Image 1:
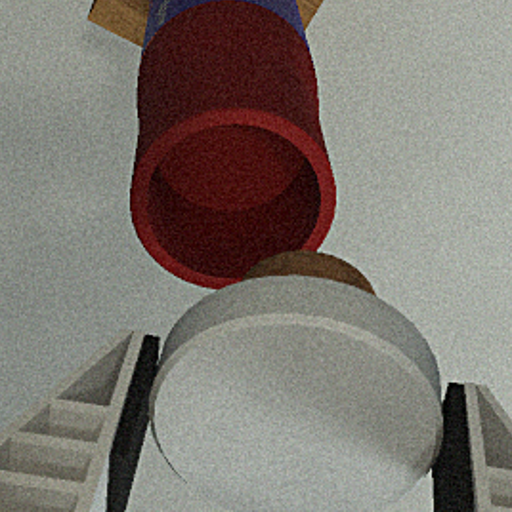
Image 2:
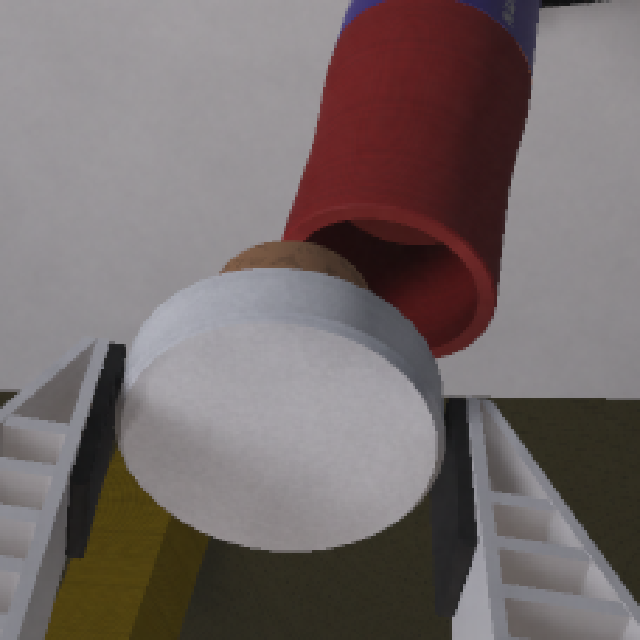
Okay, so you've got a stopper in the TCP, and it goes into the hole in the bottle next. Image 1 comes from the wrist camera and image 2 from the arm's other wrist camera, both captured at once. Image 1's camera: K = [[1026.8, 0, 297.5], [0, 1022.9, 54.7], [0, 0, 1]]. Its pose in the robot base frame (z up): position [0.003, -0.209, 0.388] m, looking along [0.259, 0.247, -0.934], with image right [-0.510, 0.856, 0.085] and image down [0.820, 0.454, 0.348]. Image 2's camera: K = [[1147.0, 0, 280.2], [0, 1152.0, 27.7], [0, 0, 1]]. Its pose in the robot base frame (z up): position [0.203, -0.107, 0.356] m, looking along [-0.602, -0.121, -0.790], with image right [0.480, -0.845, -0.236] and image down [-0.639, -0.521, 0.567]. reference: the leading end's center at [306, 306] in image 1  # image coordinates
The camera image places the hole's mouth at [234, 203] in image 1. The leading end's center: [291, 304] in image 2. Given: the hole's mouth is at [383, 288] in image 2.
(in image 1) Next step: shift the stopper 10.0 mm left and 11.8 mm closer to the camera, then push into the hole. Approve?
Not yet. Tilt the stopper's back end 10 degrees right and 7 degrees closer to the camera, pivoting on its leading end. Then make that move, and push it straight in.
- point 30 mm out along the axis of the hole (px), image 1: [239, 304]
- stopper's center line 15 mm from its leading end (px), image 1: [299, 375]
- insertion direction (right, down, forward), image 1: [-0.09, -0.35, 0.93]
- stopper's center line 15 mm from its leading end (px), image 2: [283, 382]
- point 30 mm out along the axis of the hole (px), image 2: [346, 451]
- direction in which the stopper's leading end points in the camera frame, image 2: [0.08, -0.47, 0.88]
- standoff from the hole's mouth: 15.6 mm
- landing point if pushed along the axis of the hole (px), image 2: [314, 227]
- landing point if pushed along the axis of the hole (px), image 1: [298, 255]
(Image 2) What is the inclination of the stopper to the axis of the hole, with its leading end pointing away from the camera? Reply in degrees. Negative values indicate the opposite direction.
9
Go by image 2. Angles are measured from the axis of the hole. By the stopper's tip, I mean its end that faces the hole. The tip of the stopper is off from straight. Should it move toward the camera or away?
toward
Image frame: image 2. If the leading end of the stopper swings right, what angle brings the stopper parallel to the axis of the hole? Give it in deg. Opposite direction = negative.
8
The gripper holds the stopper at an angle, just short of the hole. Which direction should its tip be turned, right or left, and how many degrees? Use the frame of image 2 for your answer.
Right, 8 degrees
